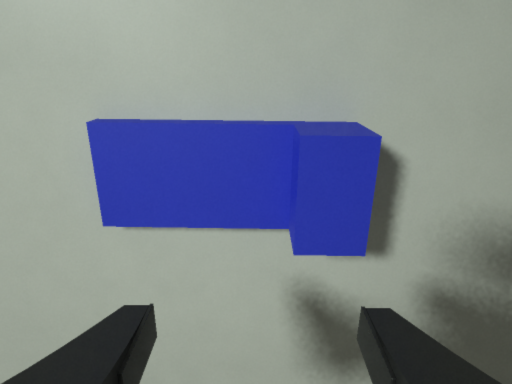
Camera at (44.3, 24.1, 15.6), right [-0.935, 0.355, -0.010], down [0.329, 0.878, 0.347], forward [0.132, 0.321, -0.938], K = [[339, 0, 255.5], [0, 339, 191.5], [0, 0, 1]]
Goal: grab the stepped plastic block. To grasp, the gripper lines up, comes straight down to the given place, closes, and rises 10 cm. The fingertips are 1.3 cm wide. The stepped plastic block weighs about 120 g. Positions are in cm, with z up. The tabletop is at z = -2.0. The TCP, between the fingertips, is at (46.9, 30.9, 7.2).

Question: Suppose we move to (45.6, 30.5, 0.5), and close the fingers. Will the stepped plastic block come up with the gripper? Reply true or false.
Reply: false

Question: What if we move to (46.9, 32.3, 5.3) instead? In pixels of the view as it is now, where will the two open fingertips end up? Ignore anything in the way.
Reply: (187, 314) and (354, 316)

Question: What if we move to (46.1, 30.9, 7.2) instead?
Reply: (178, 312) and (383, 315)

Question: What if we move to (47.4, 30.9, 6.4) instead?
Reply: (149, 307) and (337, 309)

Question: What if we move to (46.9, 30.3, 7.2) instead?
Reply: (147, 305) and (353, 308)

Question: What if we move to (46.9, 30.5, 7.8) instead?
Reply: (144, 324) and (360, 327)

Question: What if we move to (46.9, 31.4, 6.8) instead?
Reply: (166, 323) and (359, 326)

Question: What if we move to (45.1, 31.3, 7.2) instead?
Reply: (216, 314) and (421, 317)
